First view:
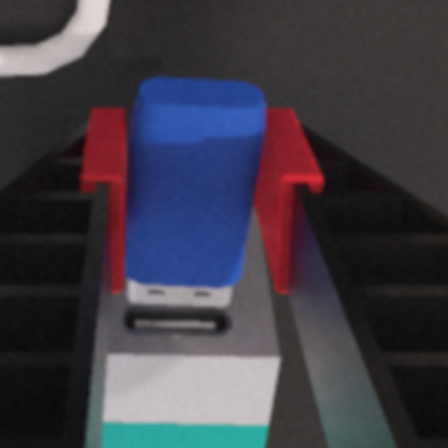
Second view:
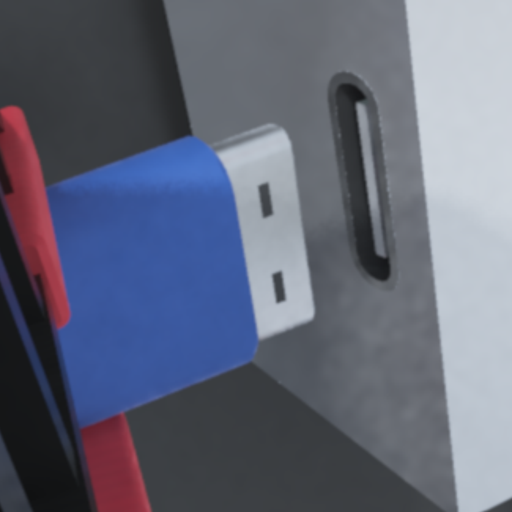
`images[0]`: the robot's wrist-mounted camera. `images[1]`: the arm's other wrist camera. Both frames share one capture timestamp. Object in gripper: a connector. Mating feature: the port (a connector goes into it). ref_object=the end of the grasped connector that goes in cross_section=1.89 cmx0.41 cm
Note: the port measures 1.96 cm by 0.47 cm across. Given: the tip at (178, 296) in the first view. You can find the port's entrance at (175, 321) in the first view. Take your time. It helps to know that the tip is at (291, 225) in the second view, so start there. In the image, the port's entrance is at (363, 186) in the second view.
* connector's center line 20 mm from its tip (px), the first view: (187, 214)
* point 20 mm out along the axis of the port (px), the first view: (180, 245)
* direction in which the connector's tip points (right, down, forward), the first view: [-0.06, 0.85, 0.53]
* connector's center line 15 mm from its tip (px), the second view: (135, 284)
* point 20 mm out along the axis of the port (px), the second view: (166, 269)
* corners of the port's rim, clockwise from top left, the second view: (332, 80), (368, 87), (393, 287), (359, 270)
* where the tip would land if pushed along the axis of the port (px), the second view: (375, 190)
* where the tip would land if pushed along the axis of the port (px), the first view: (175, 328)

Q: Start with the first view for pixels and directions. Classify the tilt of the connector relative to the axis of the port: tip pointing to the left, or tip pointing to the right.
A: left

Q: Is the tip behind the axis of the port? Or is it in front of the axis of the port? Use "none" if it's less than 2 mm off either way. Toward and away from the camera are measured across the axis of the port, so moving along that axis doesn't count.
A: none

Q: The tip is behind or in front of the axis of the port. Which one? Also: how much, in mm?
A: 1.5 mm in front

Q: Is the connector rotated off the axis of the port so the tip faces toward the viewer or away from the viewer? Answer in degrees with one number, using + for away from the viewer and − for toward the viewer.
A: -1

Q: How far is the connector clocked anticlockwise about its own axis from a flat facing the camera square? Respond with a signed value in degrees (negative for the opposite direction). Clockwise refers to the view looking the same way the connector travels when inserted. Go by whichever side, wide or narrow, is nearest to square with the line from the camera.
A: +7

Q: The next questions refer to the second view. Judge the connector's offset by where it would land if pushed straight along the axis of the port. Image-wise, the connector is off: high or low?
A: Low

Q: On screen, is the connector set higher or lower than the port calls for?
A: lower
